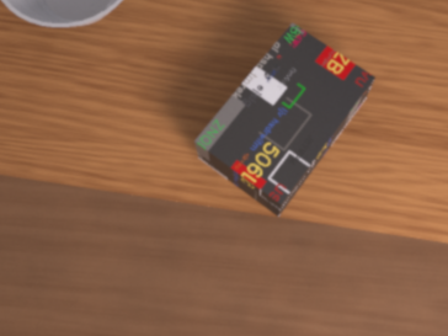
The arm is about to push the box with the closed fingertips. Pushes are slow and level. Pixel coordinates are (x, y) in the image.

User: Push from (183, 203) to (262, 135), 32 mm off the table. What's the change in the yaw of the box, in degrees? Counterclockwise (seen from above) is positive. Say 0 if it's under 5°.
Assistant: 0
